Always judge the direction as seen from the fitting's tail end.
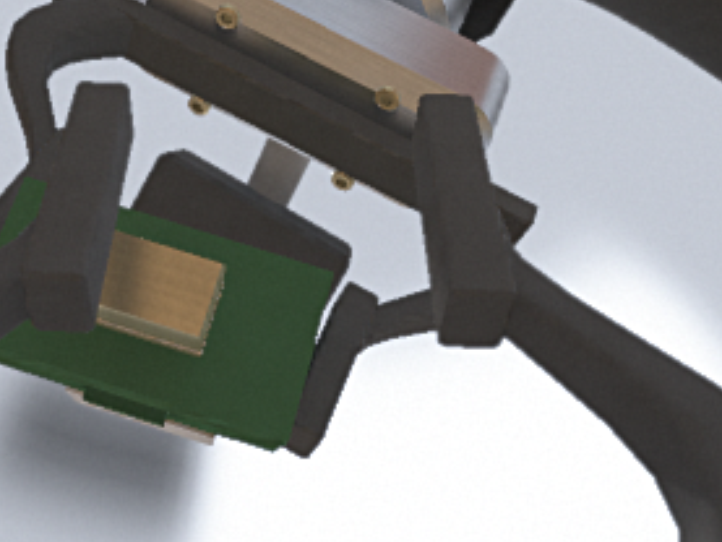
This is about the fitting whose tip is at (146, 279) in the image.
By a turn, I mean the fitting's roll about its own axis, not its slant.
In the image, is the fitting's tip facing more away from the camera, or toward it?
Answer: toward
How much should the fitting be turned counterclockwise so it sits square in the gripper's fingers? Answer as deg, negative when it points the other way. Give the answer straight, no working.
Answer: +10.6
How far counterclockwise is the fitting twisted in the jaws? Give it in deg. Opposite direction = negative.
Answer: -10.6
